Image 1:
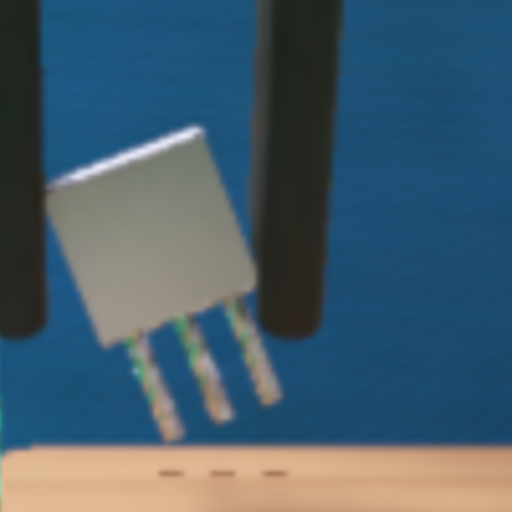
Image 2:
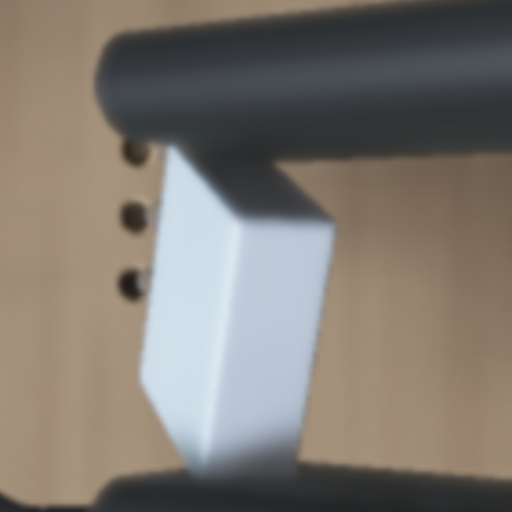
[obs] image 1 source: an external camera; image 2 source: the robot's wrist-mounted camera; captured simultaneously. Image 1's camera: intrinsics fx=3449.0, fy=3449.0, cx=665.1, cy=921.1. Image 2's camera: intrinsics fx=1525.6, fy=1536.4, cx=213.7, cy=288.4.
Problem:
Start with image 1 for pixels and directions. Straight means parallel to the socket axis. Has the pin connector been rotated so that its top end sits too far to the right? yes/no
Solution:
no
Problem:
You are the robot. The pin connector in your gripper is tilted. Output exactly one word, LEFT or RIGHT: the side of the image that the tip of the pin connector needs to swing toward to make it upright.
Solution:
LEFT
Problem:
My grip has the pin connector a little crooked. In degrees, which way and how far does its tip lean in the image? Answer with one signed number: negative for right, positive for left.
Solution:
-21°
